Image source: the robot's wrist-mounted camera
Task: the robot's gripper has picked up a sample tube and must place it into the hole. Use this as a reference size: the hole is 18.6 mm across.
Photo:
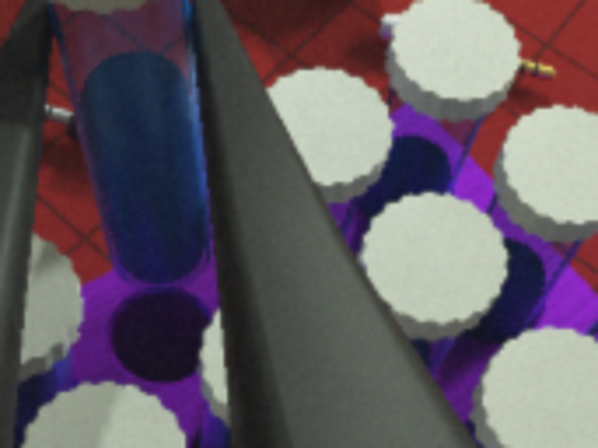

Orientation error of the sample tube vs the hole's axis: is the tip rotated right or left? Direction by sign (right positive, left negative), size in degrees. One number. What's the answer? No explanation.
6

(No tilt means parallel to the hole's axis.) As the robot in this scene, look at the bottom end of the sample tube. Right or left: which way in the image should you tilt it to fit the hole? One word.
left

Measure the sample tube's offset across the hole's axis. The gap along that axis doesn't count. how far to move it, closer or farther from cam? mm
closer, 7.9 mm
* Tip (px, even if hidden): [160, 249]
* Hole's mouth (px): [162, 335]
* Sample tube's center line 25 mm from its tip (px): [148, 179]
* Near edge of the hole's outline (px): [159, 381]
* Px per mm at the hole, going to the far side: 4.9
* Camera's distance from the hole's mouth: 23.1 cm
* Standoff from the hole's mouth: 20.2 mm
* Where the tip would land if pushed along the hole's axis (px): [158, 297]
